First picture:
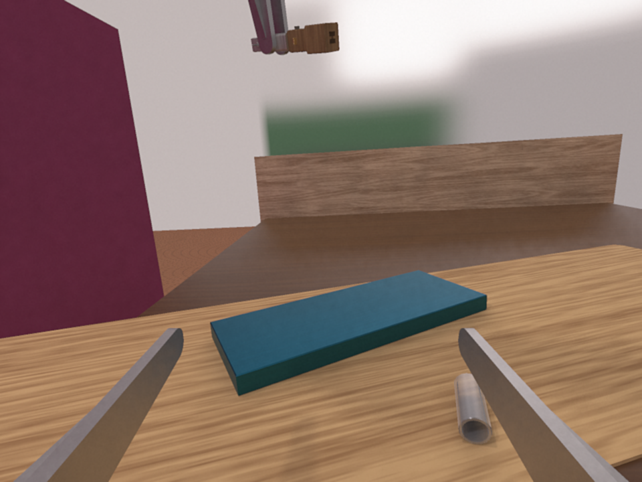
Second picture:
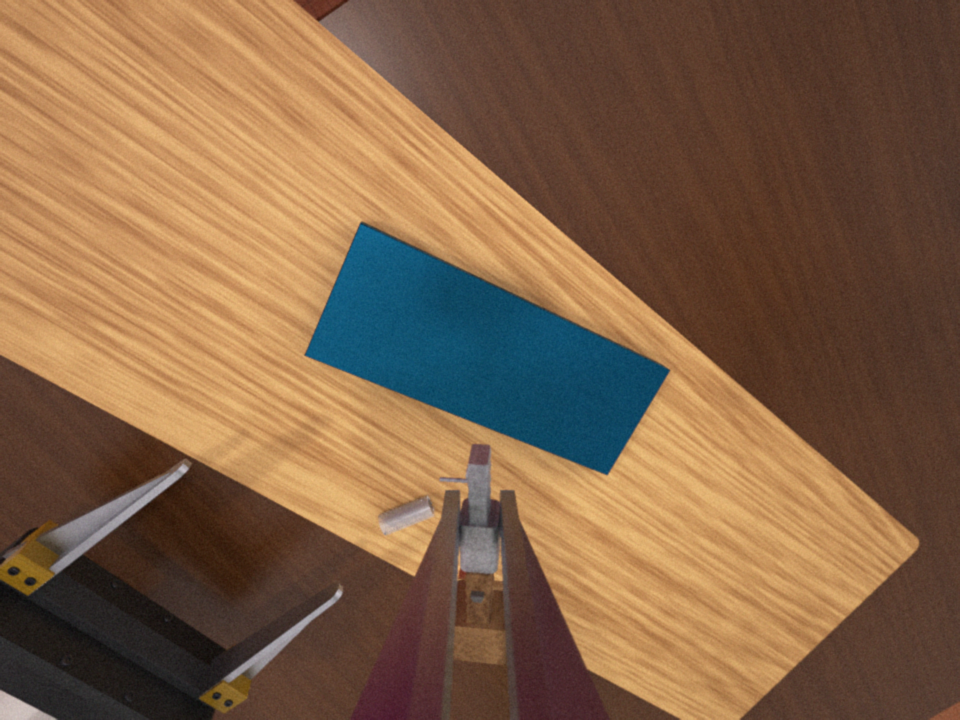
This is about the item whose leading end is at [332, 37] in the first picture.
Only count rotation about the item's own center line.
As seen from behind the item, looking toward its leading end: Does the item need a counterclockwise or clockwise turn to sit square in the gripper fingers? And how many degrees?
6.4 deg counterclockwise
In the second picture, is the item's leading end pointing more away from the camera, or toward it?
away
